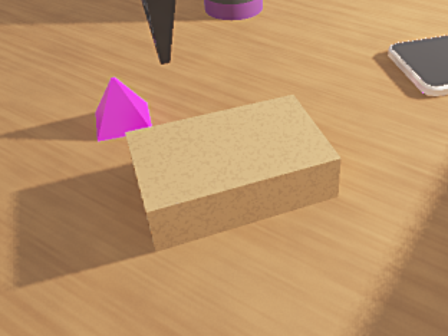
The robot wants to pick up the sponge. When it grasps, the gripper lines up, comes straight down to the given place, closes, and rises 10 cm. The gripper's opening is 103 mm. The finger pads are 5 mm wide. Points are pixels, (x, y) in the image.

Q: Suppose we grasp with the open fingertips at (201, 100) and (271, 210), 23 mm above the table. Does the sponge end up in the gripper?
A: Yes
